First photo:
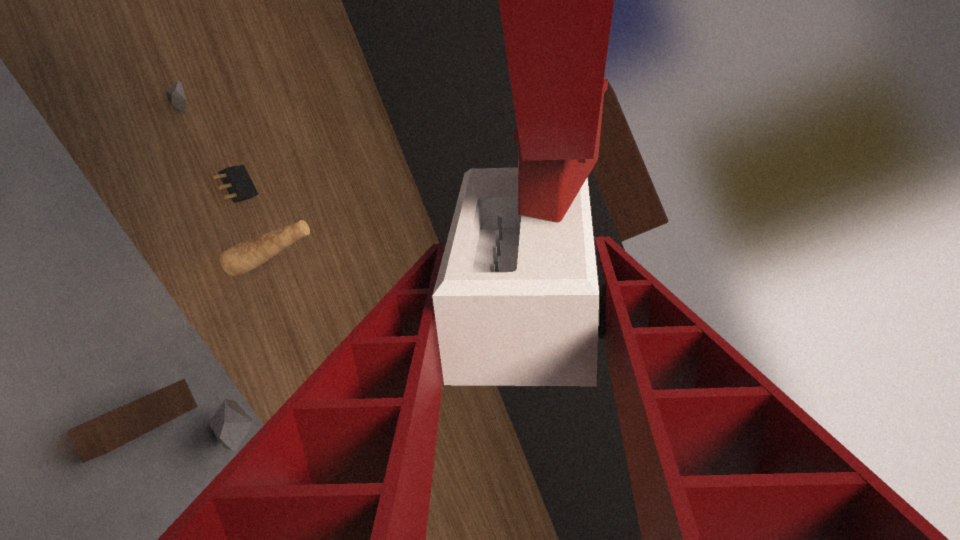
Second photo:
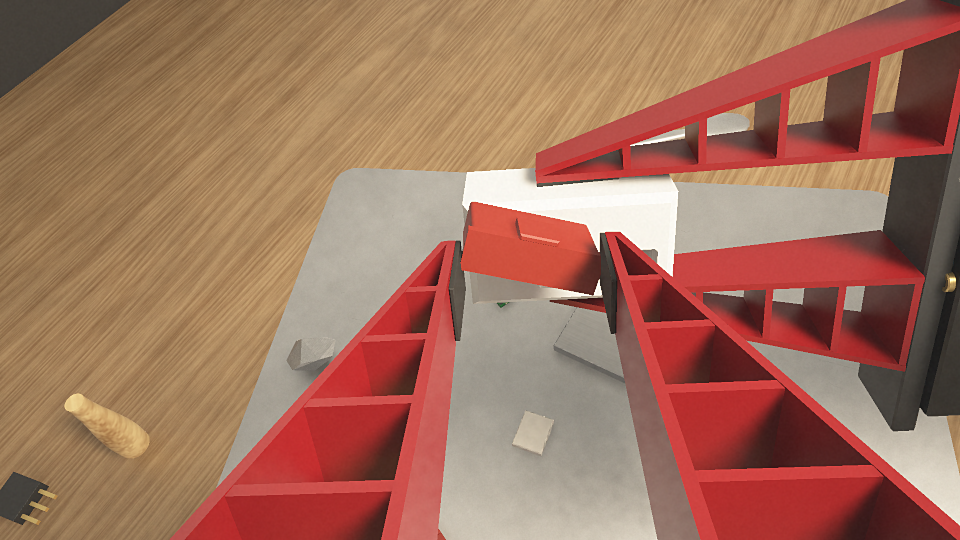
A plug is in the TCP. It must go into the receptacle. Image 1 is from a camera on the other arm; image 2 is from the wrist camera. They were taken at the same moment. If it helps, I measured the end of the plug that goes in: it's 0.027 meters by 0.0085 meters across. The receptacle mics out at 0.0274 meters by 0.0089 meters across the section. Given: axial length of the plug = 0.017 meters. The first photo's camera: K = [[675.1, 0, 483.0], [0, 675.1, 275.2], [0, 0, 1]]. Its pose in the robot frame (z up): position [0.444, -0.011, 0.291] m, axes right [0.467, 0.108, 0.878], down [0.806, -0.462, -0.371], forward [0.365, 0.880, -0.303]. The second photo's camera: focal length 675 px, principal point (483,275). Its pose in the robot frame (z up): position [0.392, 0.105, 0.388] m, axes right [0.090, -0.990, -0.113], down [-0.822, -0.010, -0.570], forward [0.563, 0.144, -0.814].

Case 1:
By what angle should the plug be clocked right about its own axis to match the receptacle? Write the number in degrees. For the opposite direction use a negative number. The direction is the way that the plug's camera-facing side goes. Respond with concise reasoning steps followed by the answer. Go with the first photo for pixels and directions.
Across its leading end, its midline runs from (539,181) to (581,189)
Matched to the receptacle, that would run from (538,184) to (581,185)
So it's rolled about 18° left
=> 18
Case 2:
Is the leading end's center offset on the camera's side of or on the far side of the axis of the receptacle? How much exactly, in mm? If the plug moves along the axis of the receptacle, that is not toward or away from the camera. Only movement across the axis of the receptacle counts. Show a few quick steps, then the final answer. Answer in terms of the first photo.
The first photo: leading end at (560,185), receptacle at (495,231)
The second photo: leading end at (525,229), receptacle at (597,269)
Let g be the gap along the axis, d the offset away from the first photo's camera, and s the offset to the right in the first photo
s ≈ 12.5 mm
In the first photo it looks 8.2 mm out along the axis: 0.87 g + 0.48 d - 0.03 s = 8.2
In the second photo it looks -13.7 mm across the axis (right is positive): -0.99 d + 0.14 s = -13.7
Solving: g = 1.2 mm, d = 15.6 mm
=> Far side, 15.6 mm
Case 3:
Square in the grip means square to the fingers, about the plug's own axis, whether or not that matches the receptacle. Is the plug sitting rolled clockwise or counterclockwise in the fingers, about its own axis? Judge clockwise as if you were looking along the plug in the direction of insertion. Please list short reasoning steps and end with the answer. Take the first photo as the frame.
Across its leading end, its midline runs from (539,181) to (581,189)
Square in the fingers, that would run from (538,184) to (581,185)
So it's rolled about 18° clockwise
=> Clockwise
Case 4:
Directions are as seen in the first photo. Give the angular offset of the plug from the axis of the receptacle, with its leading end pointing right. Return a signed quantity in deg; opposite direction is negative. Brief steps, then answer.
Leading end at (560,185)
10 mm back along its center line: (562,139)
If it were straight, that would be at (559,137)
The difference has a component of 2.6 px right
At about 5.3 px/mm, that's 2.6 / 5.3 = 0.5 mm
Its rear end leans asin(0.5 / 10) = 3° that way, so its leading end points left
=> -3
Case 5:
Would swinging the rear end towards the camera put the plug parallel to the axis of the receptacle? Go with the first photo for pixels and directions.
No
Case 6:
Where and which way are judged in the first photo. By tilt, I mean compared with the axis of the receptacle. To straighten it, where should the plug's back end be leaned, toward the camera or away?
It should be leaned away from the camera.
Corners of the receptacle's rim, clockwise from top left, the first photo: (477,198), (522,197), (516,272), (462,272)
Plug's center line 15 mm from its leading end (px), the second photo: (531,258)
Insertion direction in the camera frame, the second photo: [0.03, -0.51, 0.86]
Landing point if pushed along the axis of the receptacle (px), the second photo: (525,227)
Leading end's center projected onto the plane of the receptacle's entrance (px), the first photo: (560,190)
